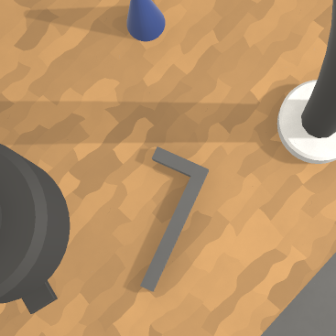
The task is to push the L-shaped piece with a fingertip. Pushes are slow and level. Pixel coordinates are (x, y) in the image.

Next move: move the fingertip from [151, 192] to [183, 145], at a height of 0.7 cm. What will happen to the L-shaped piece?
It slides, and turns clockwise by about 15° (seen from above).
